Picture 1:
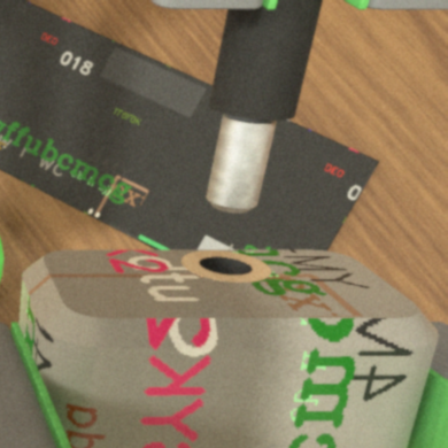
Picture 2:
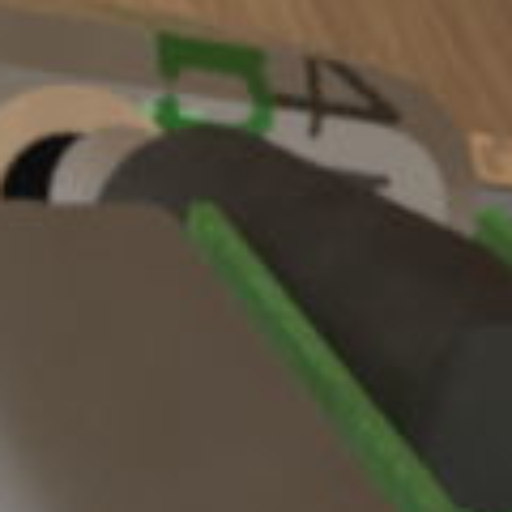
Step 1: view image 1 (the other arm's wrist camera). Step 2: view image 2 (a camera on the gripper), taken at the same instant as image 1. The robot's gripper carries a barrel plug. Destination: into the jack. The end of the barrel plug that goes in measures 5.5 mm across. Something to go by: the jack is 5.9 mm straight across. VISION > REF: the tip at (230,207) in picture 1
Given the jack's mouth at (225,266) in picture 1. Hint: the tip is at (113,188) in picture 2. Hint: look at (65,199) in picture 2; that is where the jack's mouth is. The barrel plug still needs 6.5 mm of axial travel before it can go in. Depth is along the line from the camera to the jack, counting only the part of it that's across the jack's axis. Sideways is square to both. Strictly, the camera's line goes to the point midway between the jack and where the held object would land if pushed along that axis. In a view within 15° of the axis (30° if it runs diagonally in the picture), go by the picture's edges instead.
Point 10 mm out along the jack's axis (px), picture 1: (240,181)
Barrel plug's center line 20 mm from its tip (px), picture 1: (270,23)
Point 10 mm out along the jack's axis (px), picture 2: (129,241)
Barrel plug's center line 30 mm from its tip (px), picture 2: (401,361)
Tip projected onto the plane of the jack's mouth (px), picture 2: (72,164)
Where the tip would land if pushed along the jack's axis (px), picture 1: (220,261)
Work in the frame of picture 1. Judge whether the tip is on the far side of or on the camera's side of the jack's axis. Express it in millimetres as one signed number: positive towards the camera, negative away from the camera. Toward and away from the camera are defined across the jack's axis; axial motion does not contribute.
-1.4
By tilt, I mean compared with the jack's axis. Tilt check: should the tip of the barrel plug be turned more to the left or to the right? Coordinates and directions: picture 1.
right
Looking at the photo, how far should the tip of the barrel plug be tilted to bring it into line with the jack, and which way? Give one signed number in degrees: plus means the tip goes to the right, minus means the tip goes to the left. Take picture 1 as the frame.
2°
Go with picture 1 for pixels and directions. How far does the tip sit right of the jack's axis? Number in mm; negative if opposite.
-0.6
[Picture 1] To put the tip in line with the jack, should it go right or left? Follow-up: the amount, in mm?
Right, 0.6 mm
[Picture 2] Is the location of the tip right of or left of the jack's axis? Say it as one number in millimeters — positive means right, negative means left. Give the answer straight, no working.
0.2
